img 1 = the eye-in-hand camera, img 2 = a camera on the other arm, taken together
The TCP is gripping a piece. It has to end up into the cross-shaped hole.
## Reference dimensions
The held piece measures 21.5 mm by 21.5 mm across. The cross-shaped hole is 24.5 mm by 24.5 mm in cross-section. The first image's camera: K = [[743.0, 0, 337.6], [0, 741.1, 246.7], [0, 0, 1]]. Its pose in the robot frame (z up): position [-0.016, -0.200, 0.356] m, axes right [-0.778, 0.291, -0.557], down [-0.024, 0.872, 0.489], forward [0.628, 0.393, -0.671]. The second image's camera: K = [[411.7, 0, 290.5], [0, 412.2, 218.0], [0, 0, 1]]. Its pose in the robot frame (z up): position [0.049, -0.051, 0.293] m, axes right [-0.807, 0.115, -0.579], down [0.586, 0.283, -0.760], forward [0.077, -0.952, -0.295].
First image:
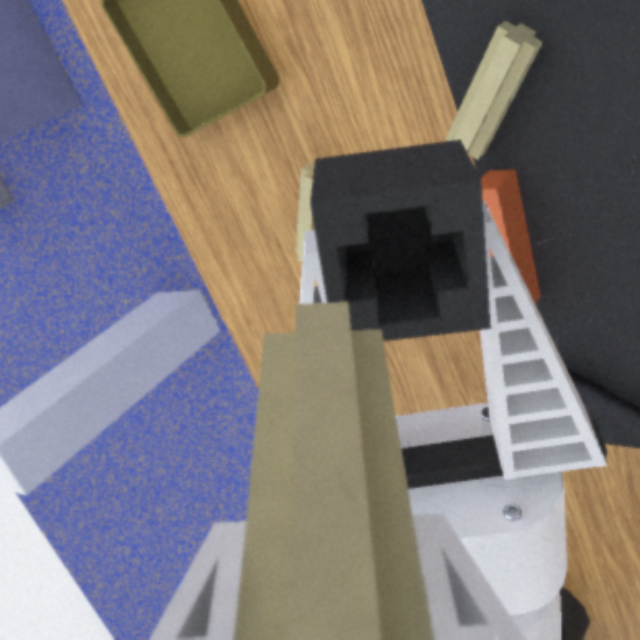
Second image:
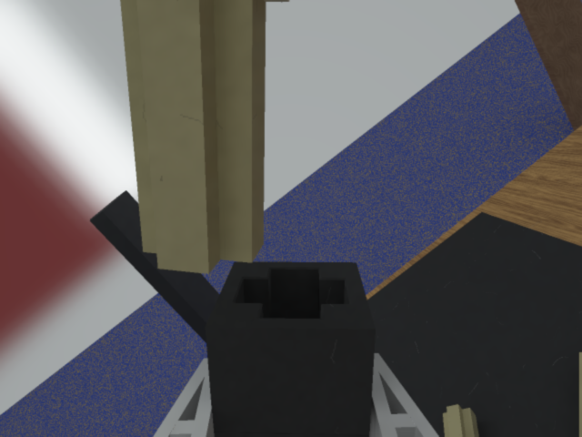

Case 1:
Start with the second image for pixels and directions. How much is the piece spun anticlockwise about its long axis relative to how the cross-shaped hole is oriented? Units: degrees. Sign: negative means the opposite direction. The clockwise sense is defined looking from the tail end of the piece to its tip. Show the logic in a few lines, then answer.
Across its tip, its midline runs from (154, 243) to (258, 253)
Matched to the cross-shaped hole, that would run from (151, 245) to (259, 250)
So it's rolled about 7° clockwise
Answer: -7
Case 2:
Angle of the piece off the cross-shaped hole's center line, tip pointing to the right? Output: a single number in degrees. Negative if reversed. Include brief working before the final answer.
Tip at (205, 247)
30 mm back along its center line: (199, 89)
If it were straight, that would be at (193, 89)
The difference has a component of 6.1 px to the right
At about 5.75 px/mm, that's 6.1 / 5.75 = 1.1 mm
Its tail end leans asin(1.1 / 30) = 2° that way, so its tip points to the left
Answer: -2
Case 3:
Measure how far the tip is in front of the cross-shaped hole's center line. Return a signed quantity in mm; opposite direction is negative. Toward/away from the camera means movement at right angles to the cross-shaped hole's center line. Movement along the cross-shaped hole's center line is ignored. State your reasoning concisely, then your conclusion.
The second image: tip at (205, 247), cross-shaped hole at (292, 289)
The first image: tip at (323, 352), cross-shaped hole at (404, 268)
Let g be the gap along the axis, d the offset away from the second image's camera, and s the offset to the right in the second image
s ≈ -18.1 mm
In the second image it looks 8.3 mm out along the axis: 0.9 g + 0.44 d + 0.05 s = 8.3
In the first image it looks 13.1 mm out along the axis: 0.44 g - 0.89 d - 0.09 s = 13.1
Solving: g = 13.3 mm, d = -6.3 mm
Answer: 6.3
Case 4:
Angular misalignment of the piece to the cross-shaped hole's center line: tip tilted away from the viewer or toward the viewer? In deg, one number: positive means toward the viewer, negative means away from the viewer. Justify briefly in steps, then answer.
Tip at (205, 247)
30 mm back along its center line: (199, 89)
If it were straight, that would be at (193, 89)
The difference has a component of 0.8 px toward the viewer
At about 0.64 px/mm, that's 0.8 / 0.64 = 1.2 mm
Its tail end leans asin(1.2 / 30) = 2° that way, so its tip points away from the viewer
Answer: -2
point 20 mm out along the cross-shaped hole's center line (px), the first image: (412, 319)
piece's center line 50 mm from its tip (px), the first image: (331, 577)
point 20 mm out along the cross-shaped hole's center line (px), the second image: (292, 204)
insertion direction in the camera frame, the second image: [0.01, 0.96, 0.29]
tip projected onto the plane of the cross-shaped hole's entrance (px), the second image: (209, 307)
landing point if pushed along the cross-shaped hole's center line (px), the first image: (325, 317)
